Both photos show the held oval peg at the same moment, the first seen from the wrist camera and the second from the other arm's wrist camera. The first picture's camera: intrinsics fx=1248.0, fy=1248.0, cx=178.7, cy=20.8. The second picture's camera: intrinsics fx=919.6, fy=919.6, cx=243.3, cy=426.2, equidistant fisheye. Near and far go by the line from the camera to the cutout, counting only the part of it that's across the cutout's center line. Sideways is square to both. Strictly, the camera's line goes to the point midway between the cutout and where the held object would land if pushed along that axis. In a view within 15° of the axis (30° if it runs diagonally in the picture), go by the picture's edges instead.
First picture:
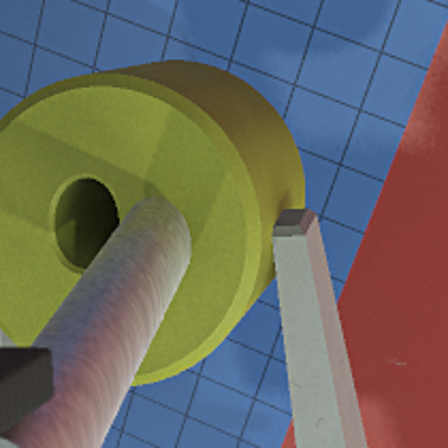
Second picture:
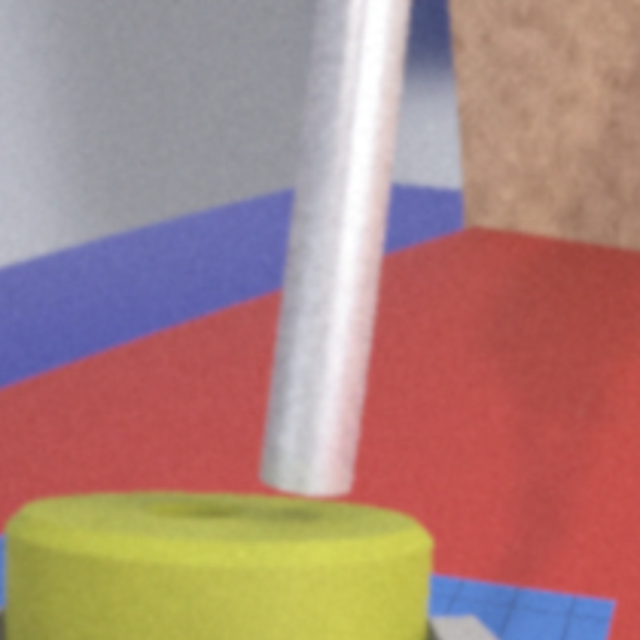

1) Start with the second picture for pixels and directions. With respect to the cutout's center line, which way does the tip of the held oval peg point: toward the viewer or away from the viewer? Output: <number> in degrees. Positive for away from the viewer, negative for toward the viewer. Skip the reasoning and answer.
6
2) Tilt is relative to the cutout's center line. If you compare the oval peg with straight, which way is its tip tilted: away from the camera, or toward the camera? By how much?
Away from the camera, 6 degrees
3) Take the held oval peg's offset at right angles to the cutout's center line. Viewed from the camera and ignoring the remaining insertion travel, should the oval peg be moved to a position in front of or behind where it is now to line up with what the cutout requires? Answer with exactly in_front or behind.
behind
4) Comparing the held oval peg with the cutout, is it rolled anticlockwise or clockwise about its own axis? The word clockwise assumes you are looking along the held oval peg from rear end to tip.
anticlockwise
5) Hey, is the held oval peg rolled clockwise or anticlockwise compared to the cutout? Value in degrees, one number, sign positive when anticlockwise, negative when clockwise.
7
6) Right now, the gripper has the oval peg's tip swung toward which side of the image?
Left
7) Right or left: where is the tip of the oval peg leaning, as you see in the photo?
left
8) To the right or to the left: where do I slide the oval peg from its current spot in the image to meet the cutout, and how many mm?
To the left, 16 mm
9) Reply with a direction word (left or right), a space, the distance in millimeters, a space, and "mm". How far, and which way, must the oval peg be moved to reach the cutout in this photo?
left 16 mm
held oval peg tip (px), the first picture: [156, 242]
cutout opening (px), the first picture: [84, 224]
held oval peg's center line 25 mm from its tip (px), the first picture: [131, 285]
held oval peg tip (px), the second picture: [304, 482]
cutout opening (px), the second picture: [195, 510]
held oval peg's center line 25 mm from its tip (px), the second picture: [327, 309]
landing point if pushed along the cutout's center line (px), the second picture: [303, 517]
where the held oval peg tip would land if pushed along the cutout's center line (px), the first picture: [163, 237]
